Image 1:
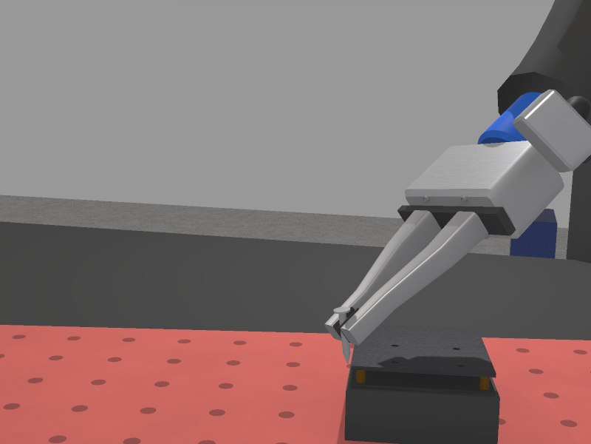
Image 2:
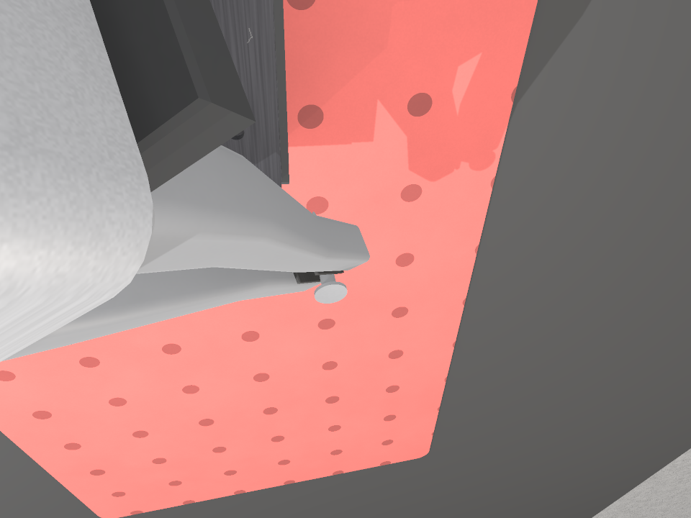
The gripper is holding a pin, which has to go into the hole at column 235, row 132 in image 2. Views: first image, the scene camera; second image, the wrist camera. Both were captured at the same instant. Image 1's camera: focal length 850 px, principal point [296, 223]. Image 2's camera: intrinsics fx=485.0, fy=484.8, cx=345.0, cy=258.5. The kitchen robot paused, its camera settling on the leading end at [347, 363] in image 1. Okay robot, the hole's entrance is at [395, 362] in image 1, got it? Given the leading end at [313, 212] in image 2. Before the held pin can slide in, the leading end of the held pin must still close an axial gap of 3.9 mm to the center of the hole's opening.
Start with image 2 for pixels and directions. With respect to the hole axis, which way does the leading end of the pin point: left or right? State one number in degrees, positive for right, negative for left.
-6.1
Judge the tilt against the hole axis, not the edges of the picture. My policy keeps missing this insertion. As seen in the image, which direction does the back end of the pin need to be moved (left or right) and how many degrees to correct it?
Left, 6.1 degrees
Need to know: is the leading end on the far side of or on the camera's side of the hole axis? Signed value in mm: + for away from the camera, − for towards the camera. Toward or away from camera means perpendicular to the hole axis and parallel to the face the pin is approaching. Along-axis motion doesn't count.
+25.1
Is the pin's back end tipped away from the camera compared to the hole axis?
Yes
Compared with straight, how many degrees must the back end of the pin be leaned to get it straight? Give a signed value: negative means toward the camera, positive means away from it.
-7.1°
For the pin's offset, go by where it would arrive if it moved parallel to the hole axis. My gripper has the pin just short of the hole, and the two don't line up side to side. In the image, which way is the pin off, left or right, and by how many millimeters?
Right, 22.8 mm
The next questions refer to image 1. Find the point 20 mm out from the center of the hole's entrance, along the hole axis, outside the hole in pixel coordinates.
[396, 328]
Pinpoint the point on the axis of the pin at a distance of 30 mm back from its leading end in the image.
[342, 312]
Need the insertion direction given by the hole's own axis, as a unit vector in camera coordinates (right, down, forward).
[-0.02, 0.99, 0.12]
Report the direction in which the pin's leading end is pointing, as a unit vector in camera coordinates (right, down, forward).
[0.12, 0.97, 0.20]
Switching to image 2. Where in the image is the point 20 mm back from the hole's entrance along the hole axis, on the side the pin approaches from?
[230, 173]
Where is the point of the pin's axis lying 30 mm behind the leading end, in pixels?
[330, 289]
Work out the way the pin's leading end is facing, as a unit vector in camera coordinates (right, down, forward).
[-0.19, -0.78, 0.60]
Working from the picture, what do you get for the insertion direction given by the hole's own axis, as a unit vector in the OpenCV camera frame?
[-0.10, -0.70, 0.71]
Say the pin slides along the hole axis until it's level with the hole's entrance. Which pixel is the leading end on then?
[312, 204]
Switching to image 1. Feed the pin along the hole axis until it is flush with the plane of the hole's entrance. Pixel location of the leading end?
[347, 370]
